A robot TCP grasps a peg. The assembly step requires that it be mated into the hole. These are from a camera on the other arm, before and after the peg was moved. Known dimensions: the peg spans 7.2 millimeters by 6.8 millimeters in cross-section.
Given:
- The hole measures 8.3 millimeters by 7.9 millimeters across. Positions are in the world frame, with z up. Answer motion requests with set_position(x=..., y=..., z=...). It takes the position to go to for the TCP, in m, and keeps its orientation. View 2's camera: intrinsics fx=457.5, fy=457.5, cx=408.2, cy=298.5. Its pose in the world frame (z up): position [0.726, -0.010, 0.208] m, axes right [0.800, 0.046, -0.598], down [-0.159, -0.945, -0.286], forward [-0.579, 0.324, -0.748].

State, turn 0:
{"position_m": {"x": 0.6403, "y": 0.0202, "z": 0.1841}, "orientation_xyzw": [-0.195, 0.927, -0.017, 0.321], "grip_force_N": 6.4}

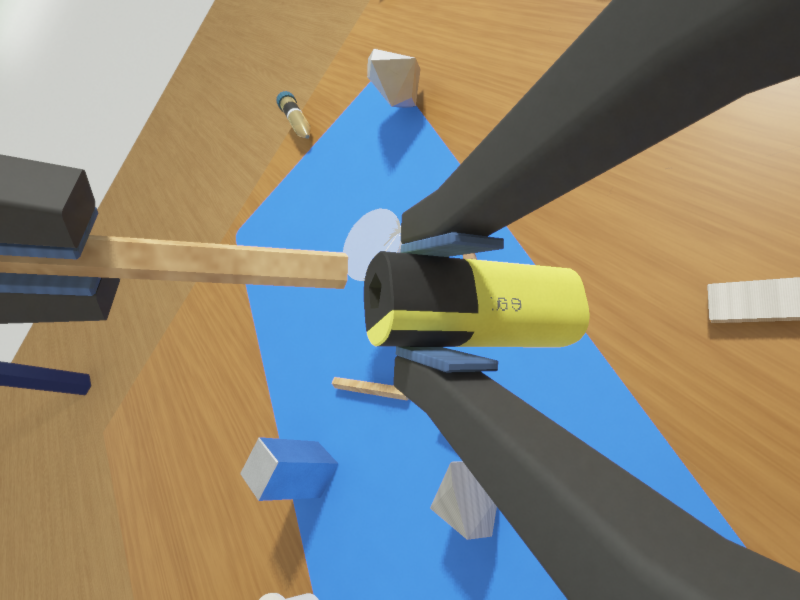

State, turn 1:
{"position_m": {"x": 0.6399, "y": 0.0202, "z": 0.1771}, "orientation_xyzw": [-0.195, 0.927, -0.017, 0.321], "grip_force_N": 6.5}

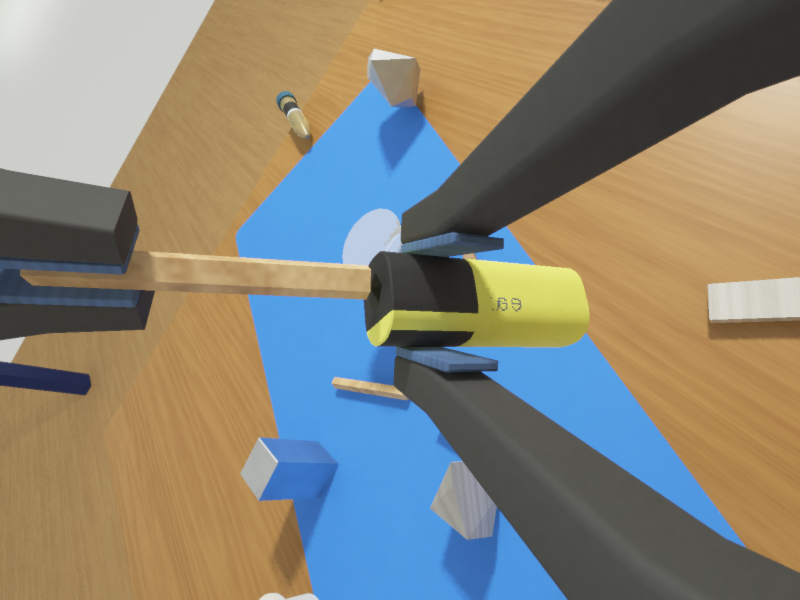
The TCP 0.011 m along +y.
set_position(x=0.6399, y=0.0312, z=0.1771)
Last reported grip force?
6.5 N
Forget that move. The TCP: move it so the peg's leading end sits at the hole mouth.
set_position(x=0.6376, y=0.0200, z=0.1721)
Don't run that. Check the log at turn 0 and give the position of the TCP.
{"x": 0.6403, "y": 0.0202, "z": 0.1841}
